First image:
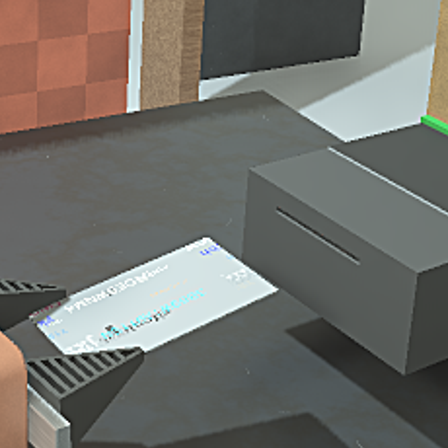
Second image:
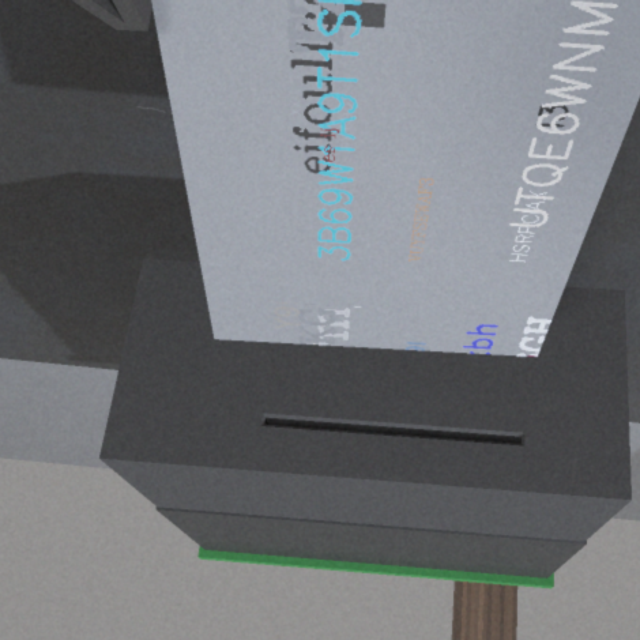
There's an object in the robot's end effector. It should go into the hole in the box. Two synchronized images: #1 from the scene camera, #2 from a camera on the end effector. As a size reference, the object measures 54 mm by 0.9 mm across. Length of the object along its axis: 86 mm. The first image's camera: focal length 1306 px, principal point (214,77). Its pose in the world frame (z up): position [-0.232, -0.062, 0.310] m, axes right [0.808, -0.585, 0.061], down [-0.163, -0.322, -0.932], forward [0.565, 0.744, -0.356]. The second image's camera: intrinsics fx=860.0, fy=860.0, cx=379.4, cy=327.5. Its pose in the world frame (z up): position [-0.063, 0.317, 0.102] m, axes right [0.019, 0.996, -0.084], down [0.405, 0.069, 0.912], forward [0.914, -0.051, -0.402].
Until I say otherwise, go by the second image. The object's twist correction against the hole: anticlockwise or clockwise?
The twist correction is clockwise.
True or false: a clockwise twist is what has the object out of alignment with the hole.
False
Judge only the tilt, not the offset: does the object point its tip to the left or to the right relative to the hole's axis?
Left
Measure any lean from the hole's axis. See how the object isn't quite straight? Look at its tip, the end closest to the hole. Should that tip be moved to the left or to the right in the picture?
Right
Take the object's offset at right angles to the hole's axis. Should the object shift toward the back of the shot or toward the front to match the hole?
Toward the front
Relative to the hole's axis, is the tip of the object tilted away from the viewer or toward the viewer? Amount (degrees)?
Toward, 9.9°
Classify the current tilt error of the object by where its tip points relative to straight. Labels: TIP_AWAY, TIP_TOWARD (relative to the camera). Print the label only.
TIP_TOWARD
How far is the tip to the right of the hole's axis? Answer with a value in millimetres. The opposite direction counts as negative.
-2.3
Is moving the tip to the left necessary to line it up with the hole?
No
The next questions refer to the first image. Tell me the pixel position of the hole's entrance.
(316,234)
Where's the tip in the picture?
(241,263)
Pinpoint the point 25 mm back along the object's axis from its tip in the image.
(190,286)
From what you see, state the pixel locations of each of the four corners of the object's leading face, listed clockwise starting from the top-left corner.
(209,238), (276,288), (276,290), (209,240)
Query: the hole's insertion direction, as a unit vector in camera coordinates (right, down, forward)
[0.81, -0.16, 0.57]
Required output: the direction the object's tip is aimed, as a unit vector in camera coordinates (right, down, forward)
[0.84, -0.31, 0.45]
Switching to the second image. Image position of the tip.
(376,346)
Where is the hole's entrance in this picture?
(392,429)
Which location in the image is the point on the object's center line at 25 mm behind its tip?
(386,252)
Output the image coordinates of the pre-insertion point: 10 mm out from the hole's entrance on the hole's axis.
(391,414)
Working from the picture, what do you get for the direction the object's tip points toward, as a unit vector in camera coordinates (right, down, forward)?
[-0.06, 0.56, 0.83]
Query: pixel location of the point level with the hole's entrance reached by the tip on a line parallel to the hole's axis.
(381,423)
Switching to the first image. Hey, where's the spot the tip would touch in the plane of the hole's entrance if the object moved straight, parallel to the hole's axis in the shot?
(319,239)
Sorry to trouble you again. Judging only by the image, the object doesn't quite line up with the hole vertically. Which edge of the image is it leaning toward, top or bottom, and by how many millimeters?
Bottom, 2.4 mm
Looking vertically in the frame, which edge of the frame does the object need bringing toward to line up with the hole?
The top edge
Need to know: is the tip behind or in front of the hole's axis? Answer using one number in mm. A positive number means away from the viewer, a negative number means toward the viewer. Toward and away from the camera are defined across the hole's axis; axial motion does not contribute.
-1.3
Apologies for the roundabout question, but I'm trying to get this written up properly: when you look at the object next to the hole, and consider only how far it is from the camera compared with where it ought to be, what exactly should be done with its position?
Move it farther from the camera
